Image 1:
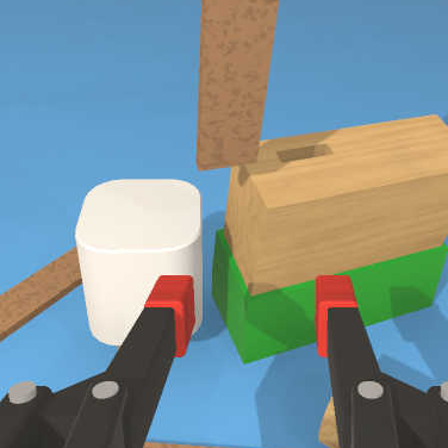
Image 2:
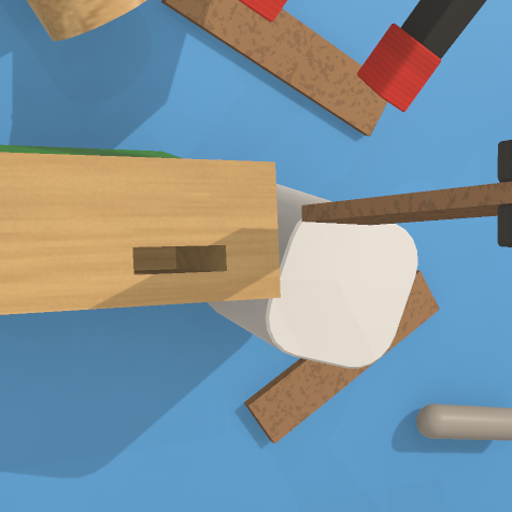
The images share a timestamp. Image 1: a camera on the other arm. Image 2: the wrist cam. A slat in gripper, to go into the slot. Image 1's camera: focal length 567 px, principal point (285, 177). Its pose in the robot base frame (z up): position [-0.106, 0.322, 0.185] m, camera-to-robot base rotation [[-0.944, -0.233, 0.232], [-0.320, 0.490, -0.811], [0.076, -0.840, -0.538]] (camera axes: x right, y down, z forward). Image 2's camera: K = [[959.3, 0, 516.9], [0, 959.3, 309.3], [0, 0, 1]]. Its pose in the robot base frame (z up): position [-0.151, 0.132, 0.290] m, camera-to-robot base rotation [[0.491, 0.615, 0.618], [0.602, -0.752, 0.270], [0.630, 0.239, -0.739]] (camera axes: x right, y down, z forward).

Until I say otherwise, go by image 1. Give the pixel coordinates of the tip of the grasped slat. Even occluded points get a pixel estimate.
(226, 163)

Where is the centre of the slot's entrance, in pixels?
(304, 152)

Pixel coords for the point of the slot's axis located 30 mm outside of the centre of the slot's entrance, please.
(321, 81)

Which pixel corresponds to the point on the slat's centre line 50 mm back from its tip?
(239, 17)

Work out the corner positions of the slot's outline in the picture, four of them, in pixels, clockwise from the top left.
(275, 151), (327, 143), (334, 153), (281, 162)

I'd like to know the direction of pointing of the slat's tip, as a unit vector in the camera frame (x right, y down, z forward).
[-0.14, 0.71, 0.70]

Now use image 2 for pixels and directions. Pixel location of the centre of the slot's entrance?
(181, 259)

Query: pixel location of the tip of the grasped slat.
(336, 215)

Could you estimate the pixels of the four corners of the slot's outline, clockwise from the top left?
(132, 247), (225, 245), (226, 271), (133, 275)

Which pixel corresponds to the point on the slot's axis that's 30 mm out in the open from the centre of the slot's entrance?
(237, 260)

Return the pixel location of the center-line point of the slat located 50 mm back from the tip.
(470, 203)

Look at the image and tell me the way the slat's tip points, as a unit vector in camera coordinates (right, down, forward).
[-0.66, -0.03, 0.75]

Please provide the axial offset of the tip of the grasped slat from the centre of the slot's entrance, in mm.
10.1 mm

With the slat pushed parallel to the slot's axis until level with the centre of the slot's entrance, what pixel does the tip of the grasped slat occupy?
(316, 216)

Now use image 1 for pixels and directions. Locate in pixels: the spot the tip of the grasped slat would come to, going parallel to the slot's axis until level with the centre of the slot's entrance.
(224, 186)

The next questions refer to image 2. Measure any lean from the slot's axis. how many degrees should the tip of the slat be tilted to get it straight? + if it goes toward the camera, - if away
-1.7°

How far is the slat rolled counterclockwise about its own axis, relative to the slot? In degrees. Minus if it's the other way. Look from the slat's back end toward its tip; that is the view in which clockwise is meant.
-3.0

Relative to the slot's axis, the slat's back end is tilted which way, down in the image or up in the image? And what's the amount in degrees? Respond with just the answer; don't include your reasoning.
Up, 1.2°

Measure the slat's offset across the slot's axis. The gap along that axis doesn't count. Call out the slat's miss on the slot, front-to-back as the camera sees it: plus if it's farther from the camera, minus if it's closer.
+33.2 mm

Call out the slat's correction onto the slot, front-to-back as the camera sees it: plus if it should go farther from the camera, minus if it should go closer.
-33.2 mm
